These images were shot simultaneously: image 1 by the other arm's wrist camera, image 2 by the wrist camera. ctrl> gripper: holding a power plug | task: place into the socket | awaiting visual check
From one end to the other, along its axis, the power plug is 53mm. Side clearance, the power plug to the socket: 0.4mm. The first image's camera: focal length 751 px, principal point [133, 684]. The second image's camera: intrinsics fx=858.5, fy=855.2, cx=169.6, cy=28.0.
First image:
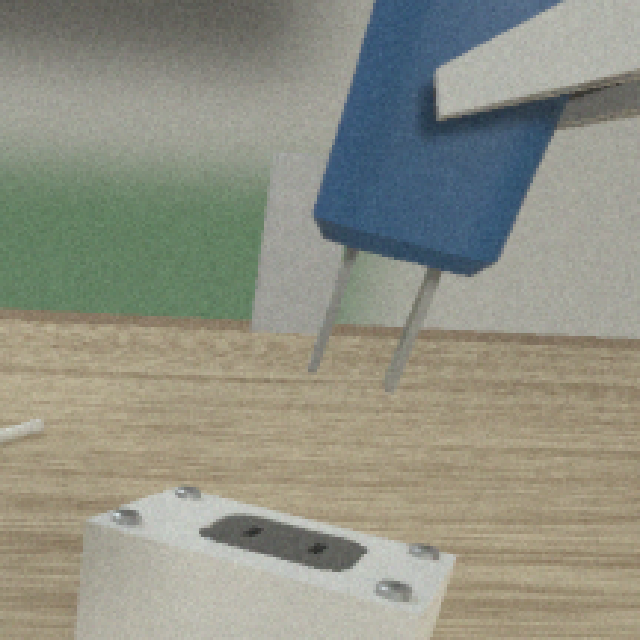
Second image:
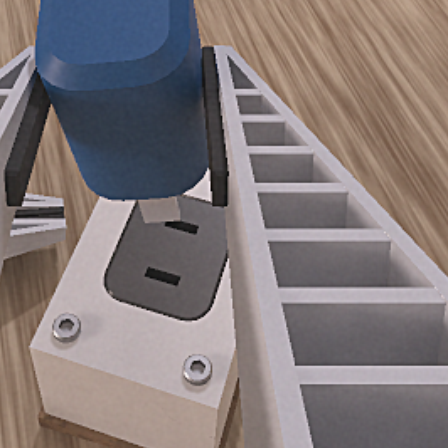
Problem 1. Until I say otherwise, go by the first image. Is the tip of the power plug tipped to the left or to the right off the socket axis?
left

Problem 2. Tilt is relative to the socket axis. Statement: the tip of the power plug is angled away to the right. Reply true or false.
false

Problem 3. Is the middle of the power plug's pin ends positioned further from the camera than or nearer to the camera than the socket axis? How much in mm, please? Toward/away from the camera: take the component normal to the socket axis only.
nearer, 1.5 mm

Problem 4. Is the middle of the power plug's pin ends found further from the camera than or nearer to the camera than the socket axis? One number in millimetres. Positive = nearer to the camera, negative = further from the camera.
1.5

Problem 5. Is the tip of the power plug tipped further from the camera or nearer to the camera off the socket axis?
further

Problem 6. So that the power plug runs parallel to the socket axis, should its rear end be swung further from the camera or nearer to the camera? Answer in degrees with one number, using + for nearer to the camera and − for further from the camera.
-7

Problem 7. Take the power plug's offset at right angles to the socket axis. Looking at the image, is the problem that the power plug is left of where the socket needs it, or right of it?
It's right of it.

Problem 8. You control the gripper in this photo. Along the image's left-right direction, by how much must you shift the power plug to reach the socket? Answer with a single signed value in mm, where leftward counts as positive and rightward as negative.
+4.8 mm

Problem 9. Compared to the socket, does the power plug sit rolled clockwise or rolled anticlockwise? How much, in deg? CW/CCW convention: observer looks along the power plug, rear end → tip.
anticlockwise, 18 degrees
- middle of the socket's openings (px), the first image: [284, 539]
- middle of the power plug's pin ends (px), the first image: [349, 379]
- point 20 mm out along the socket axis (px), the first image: [308, 428]
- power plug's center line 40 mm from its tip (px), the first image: [461, 72]
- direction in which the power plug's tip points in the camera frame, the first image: [-0.20, 0.78, 0.60]
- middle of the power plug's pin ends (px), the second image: [162, 187]
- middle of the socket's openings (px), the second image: [172, 250]
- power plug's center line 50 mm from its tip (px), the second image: [113, 8]
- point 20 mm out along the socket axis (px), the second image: [172, 194]
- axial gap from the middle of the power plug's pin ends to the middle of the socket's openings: 28.9 mm
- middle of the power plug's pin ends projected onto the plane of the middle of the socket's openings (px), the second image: [163, 270]
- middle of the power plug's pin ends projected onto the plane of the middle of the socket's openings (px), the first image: [310, 547]

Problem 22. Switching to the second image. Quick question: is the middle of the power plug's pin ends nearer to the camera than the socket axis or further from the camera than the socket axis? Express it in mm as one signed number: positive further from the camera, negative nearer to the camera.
-4.7
